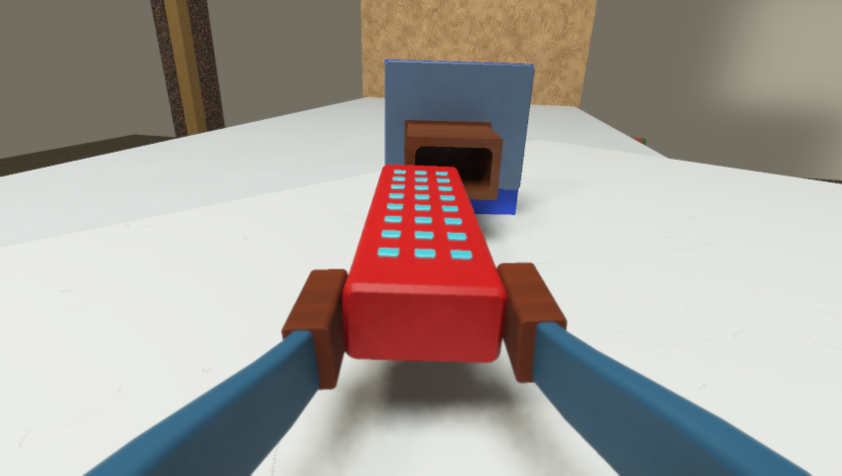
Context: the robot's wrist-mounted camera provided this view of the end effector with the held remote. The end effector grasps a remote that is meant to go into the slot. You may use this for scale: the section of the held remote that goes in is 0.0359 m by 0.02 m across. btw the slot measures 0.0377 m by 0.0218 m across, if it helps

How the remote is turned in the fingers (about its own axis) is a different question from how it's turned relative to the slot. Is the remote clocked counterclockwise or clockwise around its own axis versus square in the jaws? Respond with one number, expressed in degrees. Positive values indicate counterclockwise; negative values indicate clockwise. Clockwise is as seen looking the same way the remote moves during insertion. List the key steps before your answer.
Across its tip, its midline runs from (384, 184) to (454, 187)
Square in the fingers, that would run from (384, 186) to (454, 184)
So it's rolled about 4° clockwise
So: -4

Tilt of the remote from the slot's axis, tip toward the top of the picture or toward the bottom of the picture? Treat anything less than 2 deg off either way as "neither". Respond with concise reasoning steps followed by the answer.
Tip at (419, 185)
50 mm back along its center line: (420, 221)
If it were straight, that would be at (420, 221)
The difference has a component of 0.0 px toward the bottom of the picture
At about 2.54 px/mm, that's 0.0 / 2.54 = 0.0 mm
Its back end leans asin(0.0 / 50) = 0° that way
So: neither

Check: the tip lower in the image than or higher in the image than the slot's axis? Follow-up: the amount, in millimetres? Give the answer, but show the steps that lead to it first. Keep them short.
Tip at (419, 185), slot at (453, 169)
Gap along the axis ≈ 8.8 mm
Pushed straight in, it lands at (419, 181)
Its miss has a component of 11.7 px toward the bottom of the picture
Scale that way ≈ 1.98 px/mm
Offset = 11.7 / 1.98 = 5.9 mm
So: lower, 5.9 mm

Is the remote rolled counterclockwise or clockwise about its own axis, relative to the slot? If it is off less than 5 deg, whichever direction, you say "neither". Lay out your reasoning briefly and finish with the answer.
Across its tip, its midline runs from (384, 184) to (454, 187)
Matched to the slot, that would run from (384, 184) to (454, 186)
So it's rolled about 1° clockwise
So: neither
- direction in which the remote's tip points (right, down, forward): [-0.01, -0.38, 0.92]
